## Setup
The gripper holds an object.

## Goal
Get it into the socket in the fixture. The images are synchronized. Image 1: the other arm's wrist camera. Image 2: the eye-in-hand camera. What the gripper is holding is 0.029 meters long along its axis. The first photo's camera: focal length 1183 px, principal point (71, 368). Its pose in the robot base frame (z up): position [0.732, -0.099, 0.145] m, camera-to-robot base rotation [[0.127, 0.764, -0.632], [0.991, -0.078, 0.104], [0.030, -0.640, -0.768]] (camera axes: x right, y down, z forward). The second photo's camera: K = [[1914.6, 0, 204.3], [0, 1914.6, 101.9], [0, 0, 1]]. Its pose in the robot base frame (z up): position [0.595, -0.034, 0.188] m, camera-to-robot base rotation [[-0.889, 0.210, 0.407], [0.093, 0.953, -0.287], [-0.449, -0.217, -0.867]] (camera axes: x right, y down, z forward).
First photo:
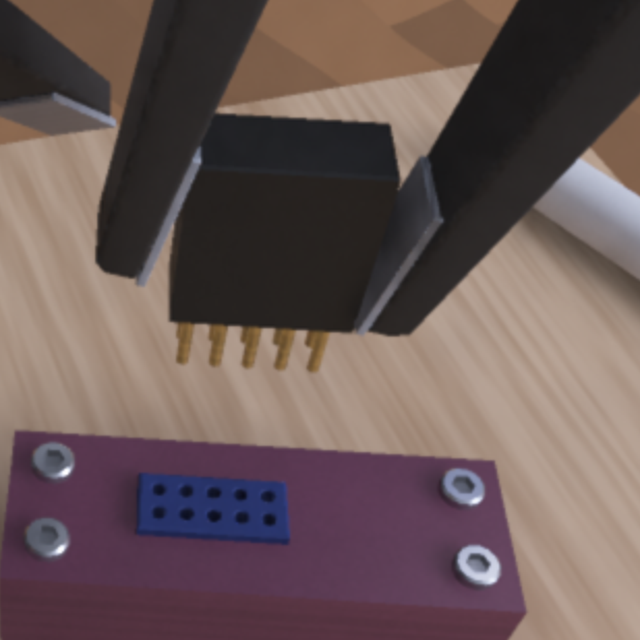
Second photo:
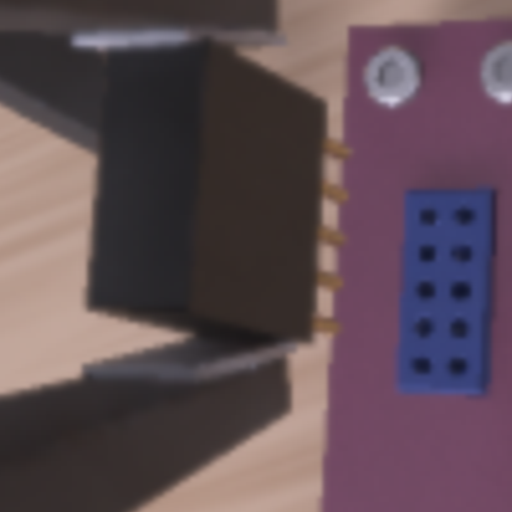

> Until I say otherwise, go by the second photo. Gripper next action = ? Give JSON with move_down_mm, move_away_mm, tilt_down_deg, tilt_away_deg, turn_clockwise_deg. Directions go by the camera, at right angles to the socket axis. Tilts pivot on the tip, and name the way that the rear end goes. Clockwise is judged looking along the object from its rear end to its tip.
{"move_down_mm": 0.0, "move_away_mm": 0.1, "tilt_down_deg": 0, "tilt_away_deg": 0, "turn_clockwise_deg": 0}

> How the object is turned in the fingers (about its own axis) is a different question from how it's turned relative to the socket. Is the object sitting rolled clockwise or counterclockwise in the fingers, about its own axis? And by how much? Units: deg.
0.0°
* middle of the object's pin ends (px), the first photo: (246, 351)
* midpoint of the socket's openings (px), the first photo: (213, 503)
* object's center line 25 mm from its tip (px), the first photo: (285, 175)
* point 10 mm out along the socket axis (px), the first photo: (223, 458)
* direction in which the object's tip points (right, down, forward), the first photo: [-0.03, 0.64, 0.77]
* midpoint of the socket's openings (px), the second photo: (443, 289)
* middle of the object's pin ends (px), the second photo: (317, 239)
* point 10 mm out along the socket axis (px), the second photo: (404, 274)
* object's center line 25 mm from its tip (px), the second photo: (171, 182)
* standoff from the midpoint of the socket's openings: 29.7 mm
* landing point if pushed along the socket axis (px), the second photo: (443, 289)
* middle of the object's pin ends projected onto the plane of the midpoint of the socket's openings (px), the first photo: (213, 503)
